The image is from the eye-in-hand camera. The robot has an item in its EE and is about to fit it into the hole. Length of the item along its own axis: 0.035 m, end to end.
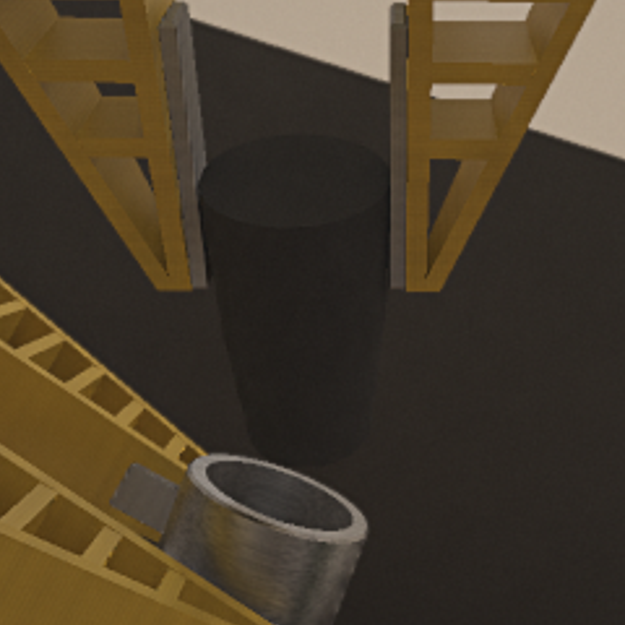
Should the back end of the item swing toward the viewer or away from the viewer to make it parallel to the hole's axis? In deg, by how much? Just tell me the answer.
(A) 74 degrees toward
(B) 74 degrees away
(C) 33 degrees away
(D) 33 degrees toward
C
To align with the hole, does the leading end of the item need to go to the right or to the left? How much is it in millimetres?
left, 0.3 mm
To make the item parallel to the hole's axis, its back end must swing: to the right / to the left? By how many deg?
right, 18 degrees
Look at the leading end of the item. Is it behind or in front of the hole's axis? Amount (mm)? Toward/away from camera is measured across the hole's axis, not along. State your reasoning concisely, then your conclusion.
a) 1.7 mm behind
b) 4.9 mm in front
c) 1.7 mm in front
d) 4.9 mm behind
Tip at (309, 423), hole at (280, 494)
Gap along the axis ≈ 10.3 mm
Pushed straight in, it lands at (280, 498)
Its miss has a component of 4.2 px toward the viewer
Scale that way ≈ 2.41 px/mm
Offset = 4.2 / 2.41 = 1.7 mm
Final answer: c
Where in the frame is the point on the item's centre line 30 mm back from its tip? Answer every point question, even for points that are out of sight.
(297, 220)
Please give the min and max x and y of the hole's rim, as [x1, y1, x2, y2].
[205, 460, 352, 530]
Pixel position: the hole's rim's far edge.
(288, 473)
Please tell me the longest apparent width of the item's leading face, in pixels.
123 px
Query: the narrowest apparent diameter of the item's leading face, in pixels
84 px
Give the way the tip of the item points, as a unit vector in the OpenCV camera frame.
[-0.01, 0.84, 0.54]
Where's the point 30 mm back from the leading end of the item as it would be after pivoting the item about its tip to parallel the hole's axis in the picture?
(395, 201)
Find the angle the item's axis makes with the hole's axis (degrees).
37 degrees
